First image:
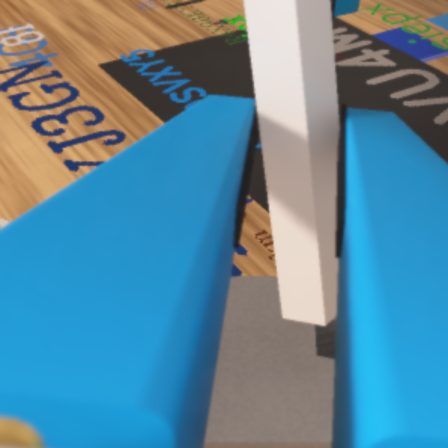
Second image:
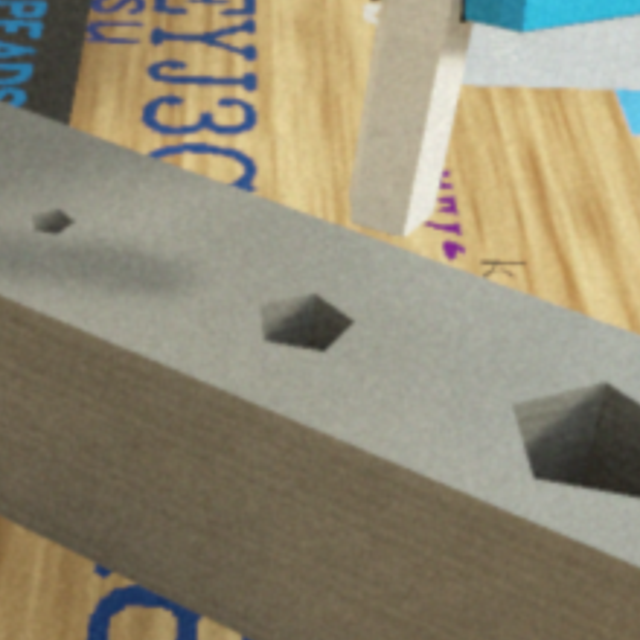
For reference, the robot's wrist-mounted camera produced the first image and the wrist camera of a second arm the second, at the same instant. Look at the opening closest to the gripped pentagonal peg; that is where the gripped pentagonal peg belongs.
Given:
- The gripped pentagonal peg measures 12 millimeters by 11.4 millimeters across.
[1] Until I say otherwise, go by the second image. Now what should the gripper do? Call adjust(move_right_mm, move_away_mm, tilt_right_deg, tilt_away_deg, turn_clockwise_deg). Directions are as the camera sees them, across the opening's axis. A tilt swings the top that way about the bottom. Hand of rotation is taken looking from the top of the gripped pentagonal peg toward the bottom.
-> adjust(-10.3, -5.3, -4, 3, -4)
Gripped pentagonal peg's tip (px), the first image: (314, 305)
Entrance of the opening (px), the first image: (348, 339)
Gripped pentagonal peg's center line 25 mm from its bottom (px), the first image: (301, 176)
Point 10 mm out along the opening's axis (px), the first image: (349, 296)
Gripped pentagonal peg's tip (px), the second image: (386, 213)
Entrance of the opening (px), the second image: (303, 322)
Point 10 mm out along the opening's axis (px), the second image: (307, 262)
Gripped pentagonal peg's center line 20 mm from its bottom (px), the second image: (410, 84)
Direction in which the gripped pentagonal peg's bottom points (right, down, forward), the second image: [-0.12, 0.69, 0.72]
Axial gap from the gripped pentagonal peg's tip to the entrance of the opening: 15 mm
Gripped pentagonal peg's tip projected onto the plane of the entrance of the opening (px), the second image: (377, 305)
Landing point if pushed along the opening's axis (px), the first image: (313, 375)

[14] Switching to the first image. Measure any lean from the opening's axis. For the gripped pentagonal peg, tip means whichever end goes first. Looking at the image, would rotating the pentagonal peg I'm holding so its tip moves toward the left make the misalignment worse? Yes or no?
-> No

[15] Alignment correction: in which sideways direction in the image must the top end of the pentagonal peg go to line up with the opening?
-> Right
